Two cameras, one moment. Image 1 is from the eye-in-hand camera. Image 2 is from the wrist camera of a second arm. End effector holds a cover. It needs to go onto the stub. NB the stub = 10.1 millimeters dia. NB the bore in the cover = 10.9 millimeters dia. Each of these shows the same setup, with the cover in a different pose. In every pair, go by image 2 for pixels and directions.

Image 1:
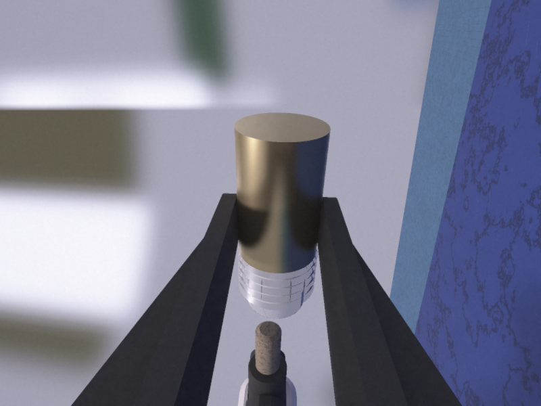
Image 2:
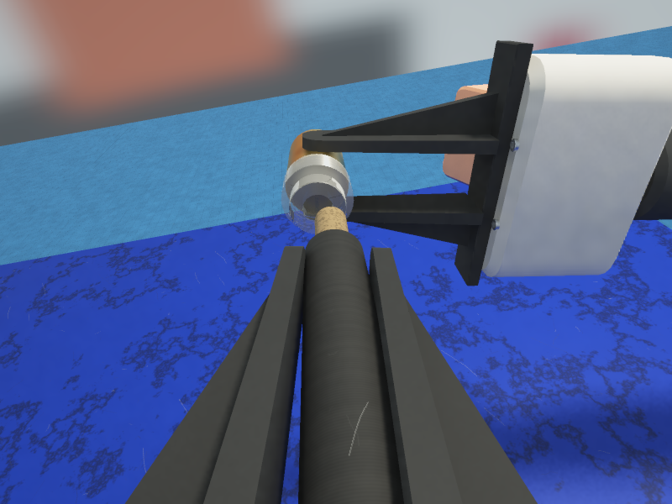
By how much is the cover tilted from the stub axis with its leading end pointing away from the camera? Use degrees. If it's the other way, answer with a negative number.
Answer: 0
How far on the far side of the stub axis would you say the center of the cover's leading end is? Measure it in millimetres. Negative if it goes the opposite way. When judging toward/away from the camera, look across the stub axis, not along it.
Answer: 2.1
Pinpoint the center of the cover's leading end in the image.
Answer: (318, 209)
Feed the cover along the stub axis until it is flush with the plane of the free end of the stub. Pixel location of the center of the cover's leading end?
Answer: (318, 225)
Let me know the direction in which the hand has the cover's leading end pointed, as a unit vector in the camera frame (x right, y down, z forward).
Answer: [0.06, 0.52, -0.85]

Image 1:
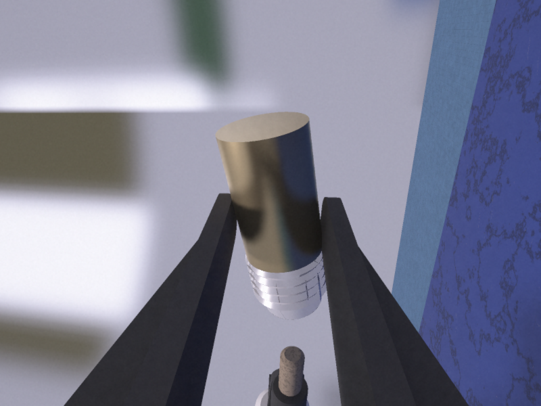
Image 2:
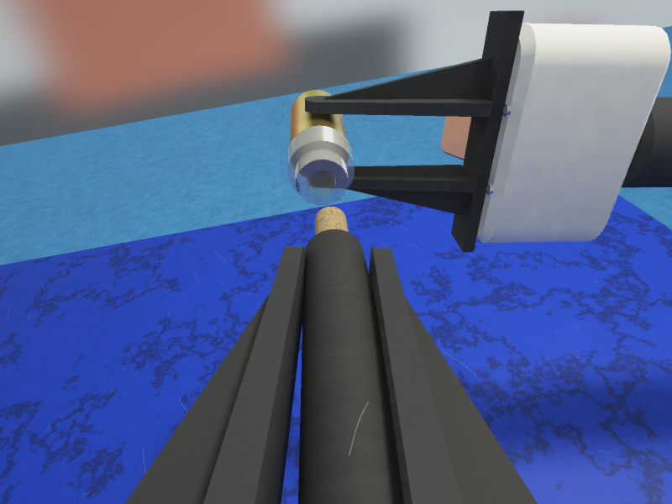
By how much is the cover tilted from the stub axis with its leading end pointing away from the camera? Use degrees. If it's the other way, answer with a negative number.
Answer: 11
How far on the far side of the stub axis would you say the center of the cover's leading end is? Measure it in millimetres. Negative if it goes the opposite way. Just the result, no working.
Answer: -1.4
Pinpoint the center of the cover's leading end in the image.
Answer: (321, 183)
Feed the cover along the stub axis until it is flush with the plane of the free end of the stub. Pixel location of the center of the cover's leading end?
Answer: (324, 215)
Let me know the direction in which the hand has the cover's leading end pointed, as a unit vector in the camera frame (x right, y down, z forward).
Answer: [0.08, 0.67, -0.74]

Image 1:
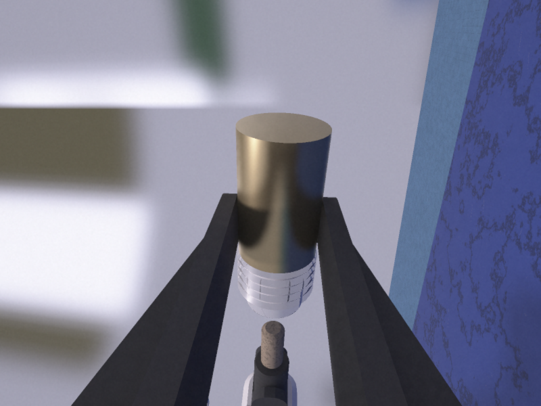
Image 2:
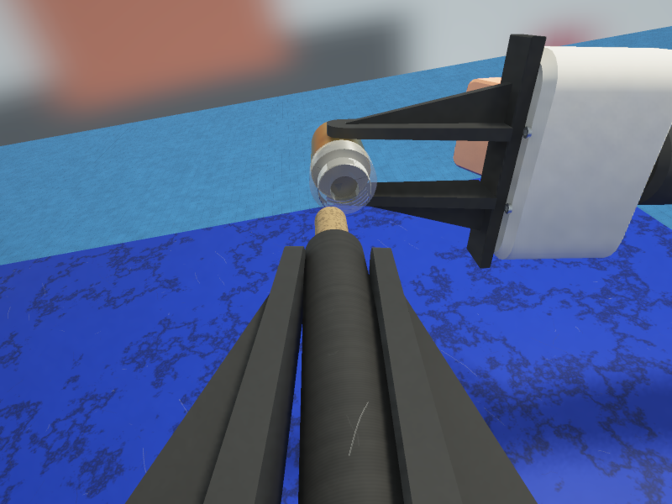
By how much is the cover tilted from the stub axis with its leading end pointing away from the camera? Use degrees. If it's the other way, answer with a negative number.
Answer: -1
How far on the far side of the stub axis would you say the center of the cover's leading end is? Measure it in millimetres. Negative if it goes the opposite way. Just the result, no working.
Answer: 1.0
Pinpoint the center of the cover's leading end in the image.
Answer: (344, 190)
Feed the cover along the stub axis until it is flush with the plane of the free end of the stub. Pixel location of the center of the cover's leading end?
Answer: (350, 218)
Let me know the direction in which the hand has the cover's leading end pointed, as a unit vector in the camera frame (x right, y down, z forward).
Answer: [0.06, 0.51, -0.86]
